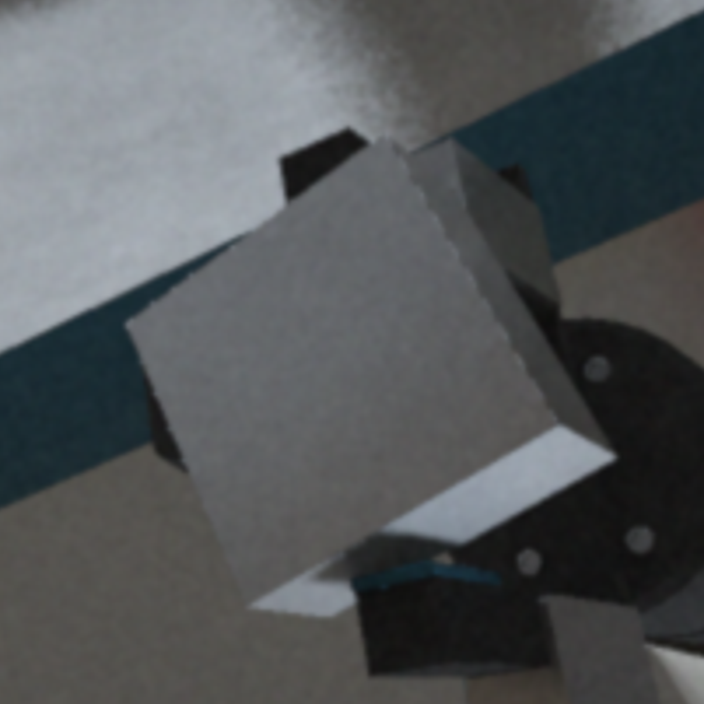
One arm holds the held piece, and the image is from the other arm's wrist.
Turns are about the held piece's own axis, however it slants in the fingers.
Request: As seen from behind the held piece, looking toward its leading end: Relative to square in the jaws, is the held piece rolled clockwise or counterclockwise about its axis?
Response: Clockwise
